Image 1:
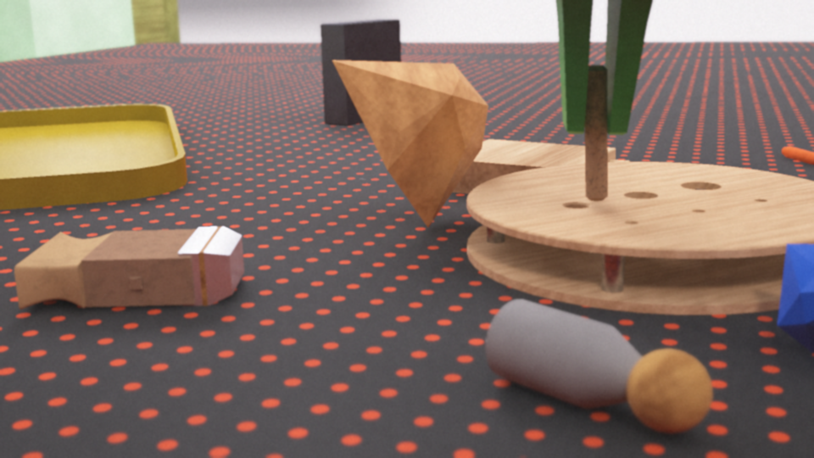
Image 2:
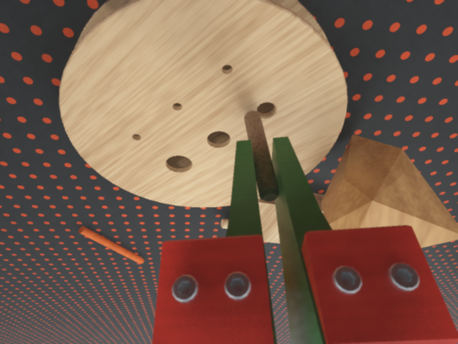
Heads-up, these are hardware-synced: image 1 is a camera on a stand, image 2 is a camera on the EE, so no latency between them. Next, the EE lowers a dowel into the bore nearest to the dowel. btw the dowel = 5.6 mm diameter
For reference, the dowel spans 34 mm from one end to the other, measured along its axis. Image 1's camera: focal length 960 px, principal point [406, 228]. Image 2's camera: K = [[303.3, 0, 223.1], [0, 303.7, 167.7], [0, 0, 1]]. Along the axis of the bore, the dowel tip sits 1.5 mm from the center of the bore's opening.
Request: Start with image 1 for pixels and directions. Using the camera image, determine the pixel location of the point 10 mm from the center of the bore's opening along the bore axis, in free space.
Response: [577, 166]

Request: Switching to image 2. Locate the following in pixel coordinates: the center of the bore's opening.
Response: [266, 110]

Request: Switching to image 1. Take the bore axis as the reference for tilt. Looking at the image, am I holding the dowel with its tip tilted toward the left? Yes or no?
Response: No

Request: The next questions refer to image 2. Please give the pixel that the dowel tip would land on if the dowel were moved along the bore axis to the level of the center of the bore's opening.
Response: [251, 112]

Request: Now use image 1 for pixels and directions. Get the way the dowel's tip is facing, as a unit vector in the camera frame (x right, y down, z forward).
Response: [0.06, 0.96, 0.27]

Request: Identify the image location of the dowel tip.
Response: [596, 199]

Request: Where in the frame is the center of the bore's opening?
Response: [576, 205]

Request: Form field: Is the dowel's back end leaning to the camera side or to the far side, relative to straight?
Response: The back end leans 2° to the camera side.

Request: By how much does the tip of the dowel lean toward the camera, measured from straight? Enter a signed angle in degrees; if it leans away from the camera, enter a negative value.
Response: -2°

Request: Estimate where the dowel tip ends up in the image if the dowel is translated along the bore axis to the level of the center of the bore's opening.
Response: [596, 205]

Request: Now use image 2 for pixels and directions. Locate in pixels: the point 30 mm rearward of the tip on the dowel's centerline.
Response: [267, 186]

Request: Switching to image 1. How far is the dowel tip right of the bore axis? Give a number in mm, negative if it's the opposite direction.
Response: 5.0

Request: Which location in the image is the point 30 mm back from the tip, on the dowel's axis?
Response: [595, 81]

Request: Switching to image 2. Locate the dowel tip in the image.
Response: [251, 115]
